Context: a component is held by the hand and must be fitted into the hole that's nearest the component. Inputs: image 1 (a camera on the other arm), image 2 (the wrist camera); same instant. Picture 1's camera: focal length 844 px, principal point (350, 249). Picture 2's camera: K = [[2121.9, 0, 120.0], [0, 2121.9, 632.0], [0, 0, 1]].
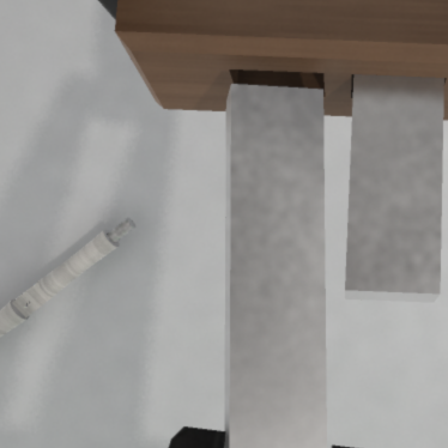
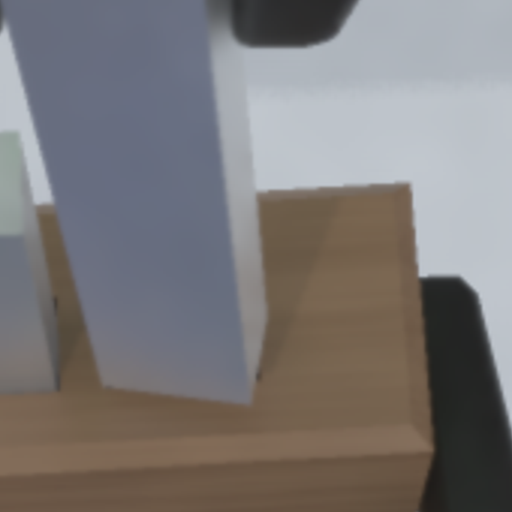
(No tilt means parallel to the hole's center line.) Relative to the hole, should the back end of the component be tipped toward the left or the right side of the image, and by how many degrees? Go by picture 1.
Toward the left side, 3.5 degrees

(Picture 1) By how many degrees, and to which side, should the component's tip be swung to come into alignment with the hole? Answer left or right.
3.5 degrees, right

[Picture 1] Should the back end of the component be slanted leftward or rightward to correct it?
It should be slanted leftward.

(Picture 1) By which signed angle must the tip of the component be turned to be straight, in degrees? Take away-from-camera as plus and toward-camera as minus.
+3.8°

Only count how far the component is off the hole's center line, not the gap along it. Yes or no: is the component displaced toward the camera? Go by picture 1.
Yes

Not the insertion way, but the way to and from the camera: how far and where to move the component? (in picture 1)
2.5 mm farther from the camera

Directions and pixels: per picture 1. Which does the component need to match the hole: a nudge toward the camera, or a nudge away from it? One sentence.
It needs a nudge away from the camera.
